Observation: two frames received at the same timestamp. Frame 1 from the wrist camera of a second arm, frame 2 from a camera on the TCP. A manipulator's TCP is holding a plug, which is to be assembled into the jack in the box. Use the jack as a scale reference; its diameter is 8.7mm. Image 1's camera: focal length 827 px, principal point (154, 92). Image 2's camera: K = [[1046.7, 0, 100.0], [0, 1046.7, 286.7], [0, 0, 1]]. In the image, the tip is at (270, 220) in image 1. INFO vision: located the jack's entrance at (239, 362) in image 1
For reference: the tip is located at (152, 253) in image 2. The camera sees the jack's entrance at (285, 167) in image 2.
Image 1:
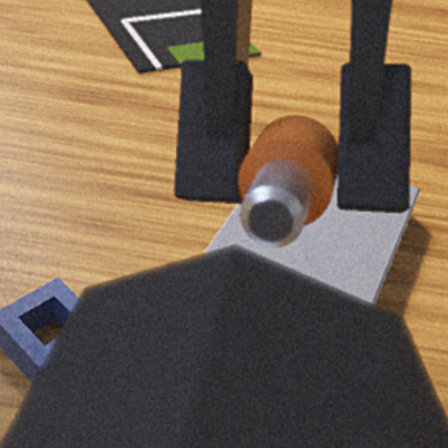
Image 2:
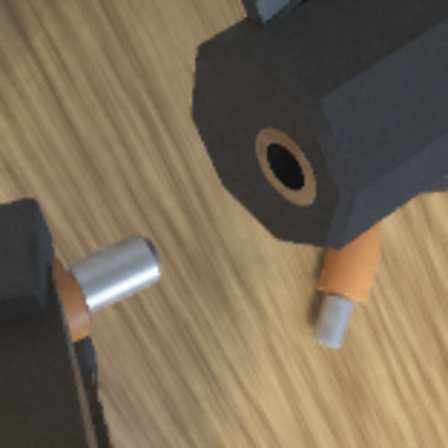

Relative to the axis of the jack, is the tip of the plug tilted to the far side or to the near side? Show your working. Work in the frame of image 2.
If it were straight, the plug would be seen about 70° from end-on
It's seen about 74° from end-on
Its tail end leans 74 - 70 = 4° to the far side, so its tip points to the near side
Final answer: near side
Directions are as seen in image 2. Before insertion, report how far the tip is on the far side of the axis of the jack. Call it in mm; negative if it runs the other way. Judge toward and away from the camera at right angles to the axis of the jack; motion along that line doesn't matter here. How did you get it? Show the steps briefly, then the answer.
Image 2: tip at (152, 253), jack at (285, 167)
Image 1: tip at (270, 220), jack at (239, 362)
Let g be the gap along the axis, d the offset away from image 2's camera, and s the offset downward in image 2
s ≈ 0.0 mm
In image 2 it looks 23.2 mm out along the axis: 0.87 g + 0.48 d = 23.2
In image 1 it looks 17.2 mm out along the axis: 0.64 g - 0.66 d + 0.39 s = 17.2
Solving: g = 26.7 mm, d = -0.1 mm
Final answer: -0.1
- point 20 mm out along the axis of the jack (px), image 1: (263, 249)
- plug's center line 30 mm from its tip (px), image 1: (298, 151)
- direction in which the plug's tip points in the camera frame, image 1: [-0.28, 0.22, -0.93]
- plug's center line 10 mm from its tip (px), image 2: (93, 282)
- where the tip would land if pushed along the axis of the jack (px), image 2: (285, 166)
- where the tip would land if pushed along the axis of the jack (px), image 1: (240, 362)
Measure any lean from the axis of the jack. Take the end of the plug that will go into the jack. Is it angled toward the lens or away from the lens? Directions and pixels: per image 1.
Toward the lens
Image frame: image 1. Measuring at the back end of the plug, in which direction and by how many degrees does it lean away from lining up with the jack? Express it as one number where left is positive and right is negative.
-4°
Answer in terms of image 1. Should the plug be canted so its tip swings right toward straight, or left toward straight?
Right
